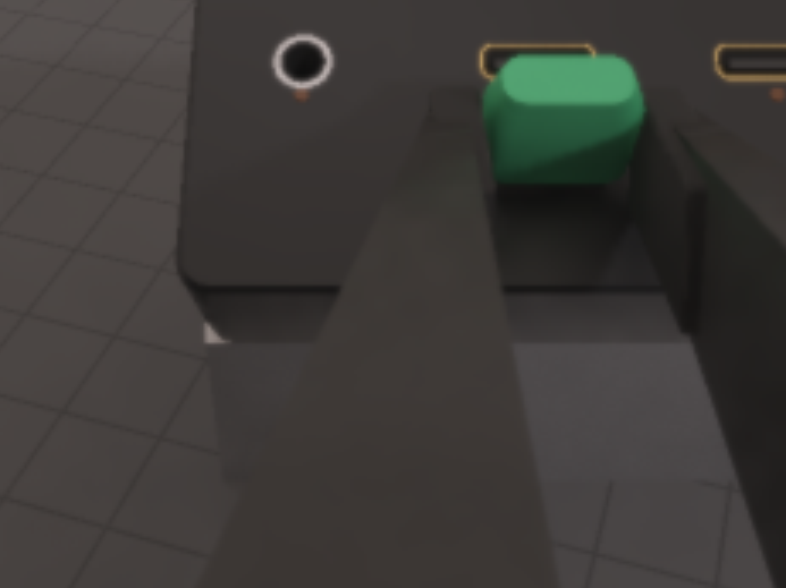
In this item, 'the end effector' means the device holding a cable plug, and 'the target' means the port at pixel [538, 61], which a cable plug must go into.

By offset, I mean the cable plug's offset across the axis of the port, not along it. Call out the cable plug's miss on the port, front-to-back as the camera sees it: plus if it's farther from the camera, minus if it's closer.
-18 mm
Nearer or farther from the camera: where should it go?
farther
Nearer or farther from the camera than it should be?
nearer
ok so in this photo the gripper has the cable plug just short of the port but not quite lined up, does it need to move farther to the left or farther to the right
farther to the left
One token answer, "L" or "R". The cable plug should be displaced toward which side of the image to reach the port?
L
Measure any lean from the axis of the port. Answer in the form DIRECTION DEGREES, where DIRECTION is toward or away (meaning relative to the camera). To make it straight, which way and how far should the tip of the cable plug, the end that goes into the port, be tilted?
away 8
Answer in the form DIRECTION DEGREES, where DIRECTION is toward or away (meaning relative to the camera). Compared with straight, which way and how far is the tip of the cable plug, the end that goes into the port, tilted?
toward 8
